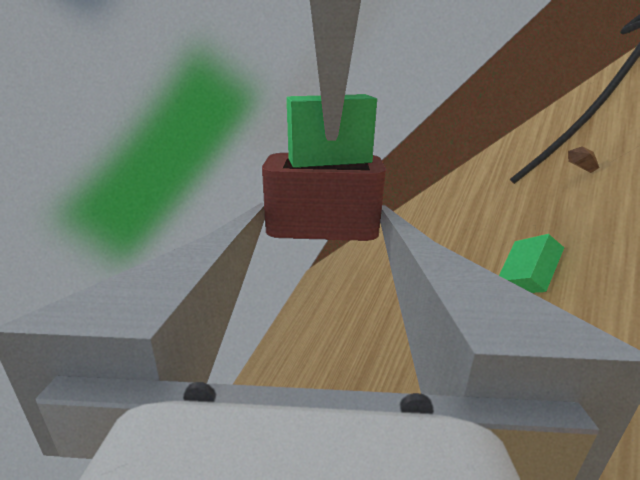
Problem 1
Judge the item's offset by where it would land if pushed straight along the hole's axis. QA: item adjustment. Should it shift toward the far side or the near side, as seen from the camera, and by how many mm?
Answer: Near side, 3.2 mm
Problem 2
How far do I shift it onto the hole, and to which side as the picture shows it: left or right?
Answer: 1.4 mm to the left
